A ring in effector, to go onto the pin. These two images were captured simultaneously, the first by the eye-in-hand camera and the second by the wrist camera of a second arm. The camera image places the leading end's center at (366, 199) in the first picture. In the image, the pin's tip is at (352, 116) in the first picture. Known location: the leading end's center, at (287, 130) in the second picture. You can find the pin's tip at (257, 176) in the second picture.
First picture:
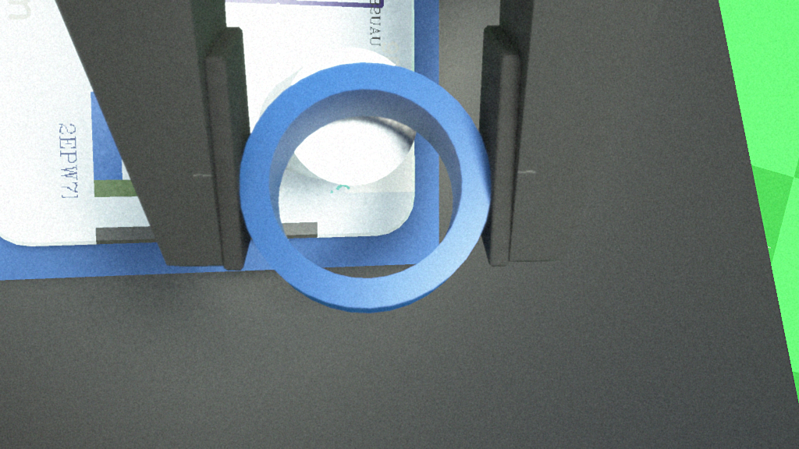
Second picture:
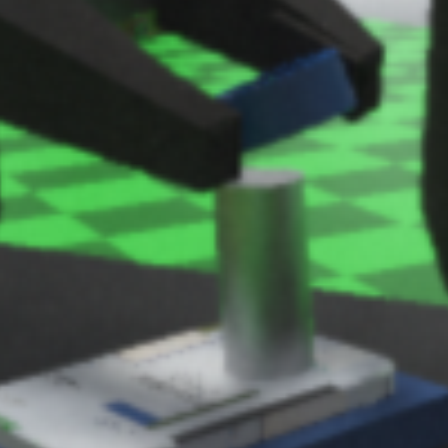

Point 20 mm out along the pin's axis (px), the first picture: (384, 111)
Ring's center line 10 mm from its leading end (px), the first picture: (365, 184)
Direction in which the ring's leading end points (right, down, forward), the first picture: [-0.04, 0.16, 0.99]
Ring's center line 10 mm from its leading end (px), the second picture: (269, 84)
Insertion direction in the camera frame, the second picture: [0.06, 0.97, 0.23]
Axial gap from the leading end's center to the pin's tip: 10.9 mm
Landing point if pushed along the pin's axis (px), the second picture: (290, 184)
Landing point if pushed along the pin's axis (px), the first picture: (350, 195)
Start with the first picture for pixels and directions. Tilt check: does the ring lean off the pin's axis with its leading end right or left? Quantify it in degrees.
12° right
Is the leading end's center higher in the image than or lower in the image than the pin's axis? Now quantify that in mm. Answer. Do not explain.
11.3 mm lower
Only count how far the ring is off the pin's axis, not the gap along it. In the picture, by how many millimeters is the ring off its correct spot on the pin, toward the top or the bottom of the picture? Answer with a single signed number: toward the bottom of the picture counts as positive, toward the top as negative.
+11.3 mm
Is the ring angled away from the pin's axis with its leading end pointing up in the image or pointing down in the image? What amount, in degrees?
14° down
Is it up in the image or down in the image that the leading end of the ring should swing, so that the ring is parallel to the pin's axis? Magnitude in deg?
14° up
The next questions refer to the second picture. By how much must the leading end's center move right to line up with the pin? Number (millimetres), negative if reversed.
-6.6
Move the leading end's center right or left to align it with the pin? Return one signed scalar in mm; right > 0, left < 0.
-6.6
